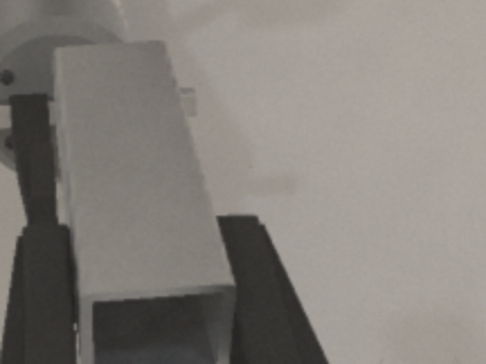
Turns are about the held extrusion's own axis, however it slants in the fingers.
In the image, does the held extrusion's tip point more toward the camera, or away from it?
away
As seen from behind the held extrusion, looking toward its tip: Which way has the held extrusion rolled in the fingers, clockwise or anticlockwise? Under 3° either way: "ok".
ok
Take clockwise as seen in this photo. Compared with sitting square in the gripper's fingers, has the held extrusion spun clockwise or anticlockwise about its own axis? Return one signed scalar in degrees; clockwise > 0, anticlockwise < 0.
0
